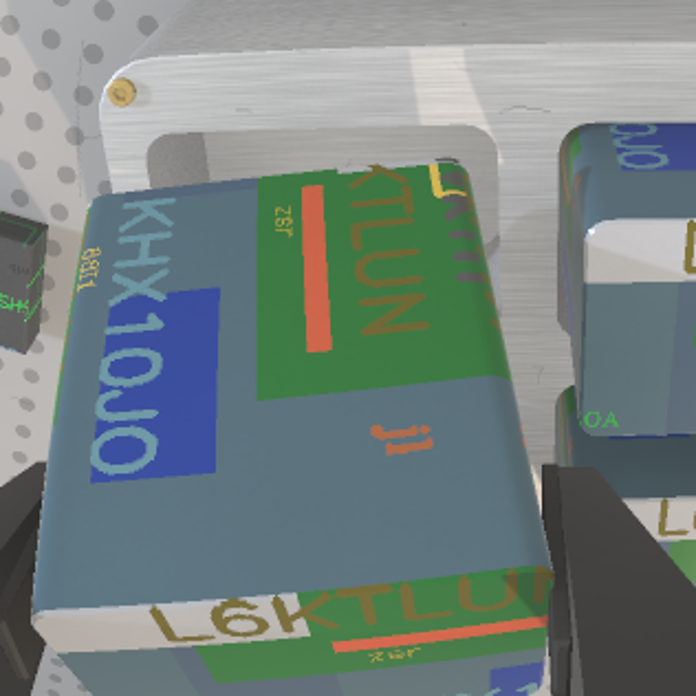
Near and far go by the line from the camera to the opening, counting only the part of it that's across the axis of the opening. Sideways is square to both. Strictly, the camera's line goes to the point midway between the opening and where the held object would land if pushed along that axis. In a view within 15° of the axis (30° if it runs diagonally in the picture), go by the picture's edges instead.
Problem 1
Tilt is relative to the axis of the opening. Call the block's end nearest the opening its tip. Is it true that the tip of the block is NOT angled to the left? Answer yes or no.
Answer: no
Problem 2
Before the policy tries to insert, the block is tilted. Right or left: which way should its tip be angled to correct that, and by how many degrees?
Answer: Right, 14 degrees
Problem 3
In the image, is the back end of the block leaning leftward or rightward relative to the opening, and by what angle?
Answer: Rightward, 14°
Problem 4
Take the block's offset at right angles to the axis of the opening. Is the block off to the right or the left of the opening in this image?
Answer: The left
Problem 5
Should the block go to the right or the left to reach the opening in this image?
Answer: The right
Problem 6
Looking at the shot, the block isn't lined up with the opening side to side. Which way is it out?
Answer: Left
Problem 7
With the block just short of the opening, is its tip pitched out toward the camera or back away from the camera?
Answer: Out toward the camera
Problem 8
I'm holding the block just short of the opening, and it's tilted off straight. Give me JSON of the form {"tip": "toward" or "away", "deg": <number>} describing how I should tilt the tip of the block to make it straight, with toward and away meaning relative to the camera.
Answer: {"tip": "away", "deg": 12}
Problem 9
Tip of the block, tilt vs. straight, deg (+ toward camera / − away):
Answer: 12°
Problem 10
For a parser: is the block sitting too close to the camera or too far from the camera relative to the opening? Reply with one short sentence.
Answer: It is too close to the camera.
